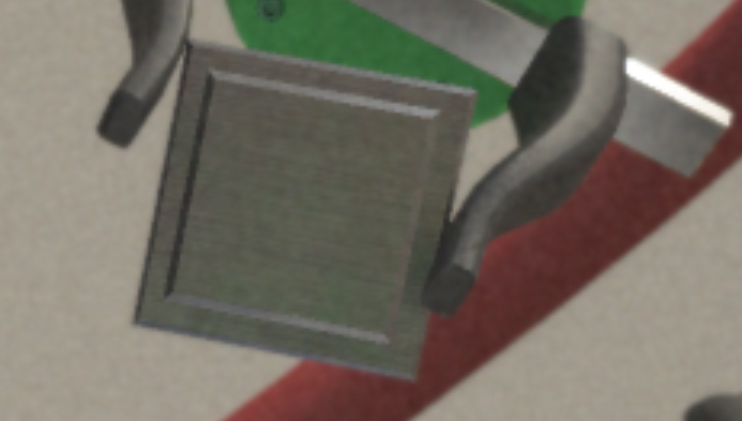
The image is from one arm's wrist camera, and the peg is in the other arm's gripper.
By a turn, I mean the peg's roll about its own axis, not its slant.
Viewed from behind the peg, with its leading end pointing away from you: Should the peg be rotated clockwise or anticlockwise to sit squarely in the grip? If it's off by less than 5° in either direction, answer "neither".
Anticlockwise
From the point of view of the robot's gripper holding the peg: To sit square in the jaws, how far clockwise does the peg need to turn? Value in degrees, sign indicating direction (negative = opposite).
-17
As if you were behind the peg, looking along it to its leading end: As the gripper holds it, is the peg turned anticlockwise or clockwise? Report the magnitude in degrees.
17° clockwise
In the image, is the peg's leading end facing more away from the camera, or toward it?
Toward
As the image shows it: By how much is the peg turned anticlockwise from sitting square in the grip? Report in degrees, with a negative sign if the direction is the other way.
17
